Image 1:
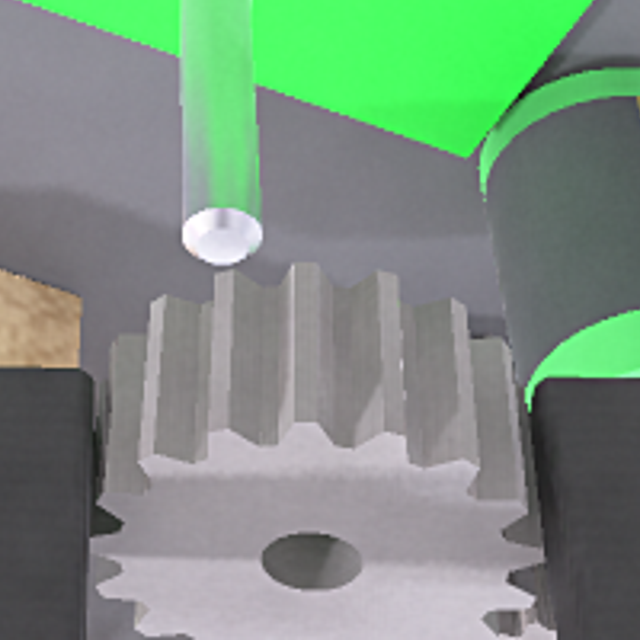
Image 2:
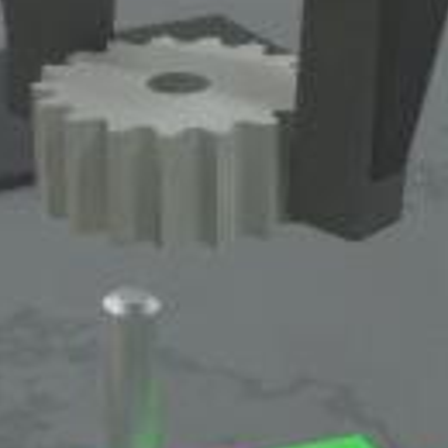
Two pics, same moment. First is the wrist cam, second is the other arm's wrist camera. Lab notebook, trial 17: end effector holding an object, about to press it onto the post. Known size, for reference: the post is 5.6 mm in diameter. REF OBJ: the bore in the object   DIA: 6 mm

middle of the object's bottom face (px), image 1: (311, 401)
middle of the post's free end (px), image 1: (222, 246)
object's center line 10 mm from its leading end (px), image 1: (311, 547)
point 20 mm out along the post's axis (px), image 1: (229, 504)
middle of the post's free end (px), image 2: (132, 295)
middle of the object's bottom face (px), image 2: (179, 194)
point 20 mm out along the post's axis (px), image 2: (140, 103)
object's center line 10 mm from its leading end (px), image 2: (178, 93)
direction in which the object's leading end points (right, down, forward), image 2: [0.00, 0.85, 0.53]
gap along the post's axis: 12.5 mm
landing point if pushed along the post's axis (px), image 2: (172, 312)
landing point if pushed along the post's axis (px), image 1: (300, 248)
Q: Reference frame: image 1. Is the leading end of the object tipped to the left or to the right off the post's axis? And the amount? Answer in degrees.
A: right, 3°
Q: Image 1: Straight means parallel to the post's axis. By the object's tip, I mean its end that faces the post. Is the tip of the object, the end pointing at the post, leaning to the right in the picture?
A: Yes
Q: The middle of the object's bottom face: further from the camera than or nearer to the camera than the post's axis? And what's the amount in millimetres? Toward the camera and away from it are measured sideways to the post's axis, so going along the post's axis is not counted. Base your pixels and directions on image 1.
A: further, 0.5 mm
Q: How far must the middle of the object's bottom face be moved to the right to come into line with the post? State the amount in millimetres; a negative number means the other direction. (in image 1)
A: -5.4
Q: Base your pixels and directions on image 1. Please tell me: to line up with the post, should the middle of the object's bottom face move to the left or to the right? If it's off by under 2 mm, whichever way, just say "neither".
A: left
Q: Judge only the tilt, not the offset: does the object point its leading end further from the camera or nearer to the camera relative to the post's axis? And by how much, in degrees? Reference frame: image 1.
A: nearer, 1°
